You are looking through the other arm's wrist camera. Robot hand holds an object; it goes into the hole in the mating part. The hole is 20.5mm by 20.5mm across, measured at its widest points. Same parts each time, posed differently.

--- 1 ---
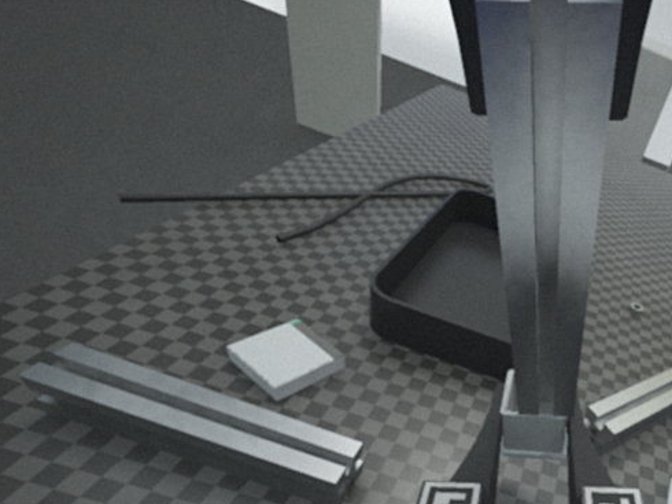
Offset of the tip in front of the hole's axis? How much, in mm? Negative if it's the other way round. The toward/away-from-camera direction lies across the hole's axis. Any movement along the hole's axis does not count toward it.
2
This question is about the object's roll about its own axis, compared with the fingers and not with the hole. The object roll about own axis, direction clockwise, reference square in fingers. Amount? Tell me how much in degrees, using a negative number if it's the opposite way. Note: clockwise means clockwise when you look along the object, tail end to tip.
-1
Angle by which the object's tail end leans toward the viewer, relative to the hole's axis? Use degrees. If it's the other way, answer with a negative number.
13
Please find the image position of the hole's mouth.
(536, 392)

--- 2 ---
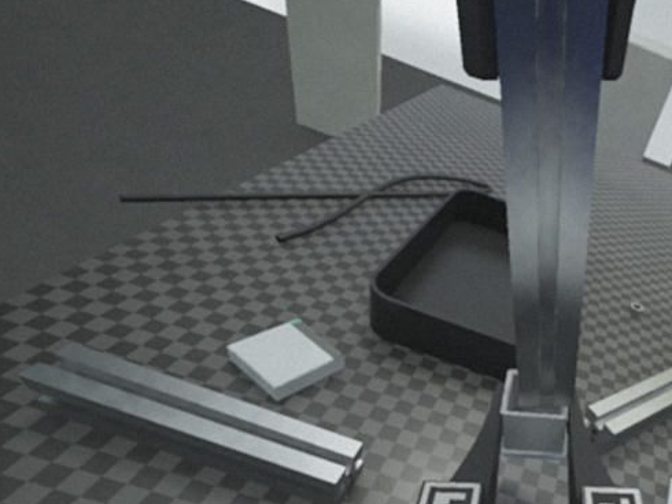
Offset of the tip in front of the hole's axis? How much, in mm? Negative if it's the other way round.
-2
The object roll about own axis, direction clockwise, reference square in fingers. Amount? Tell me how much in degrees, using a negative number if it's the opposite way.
27
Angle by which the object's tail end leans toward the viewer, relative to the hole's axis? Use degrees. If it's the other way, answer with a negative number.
3
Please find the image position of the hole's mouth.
(536, 392)
